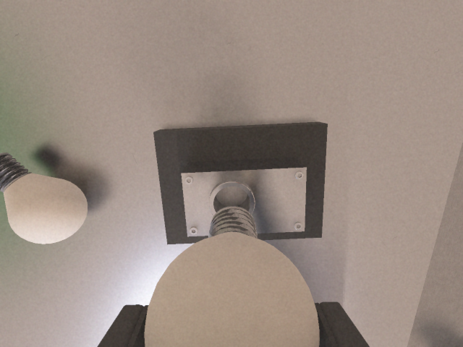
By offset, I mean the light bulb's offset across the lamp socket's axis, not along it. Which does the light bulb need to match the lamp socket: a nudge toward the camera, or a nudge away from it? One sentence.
It needs a nudge away from the camera.

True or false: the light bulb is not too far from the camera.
True

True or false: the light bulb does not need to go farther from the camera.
False

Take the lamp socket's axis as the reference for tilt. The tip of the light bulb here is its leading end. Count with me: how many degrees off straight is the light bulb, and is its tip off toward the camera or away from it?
5.3 degrees, toward the camera.
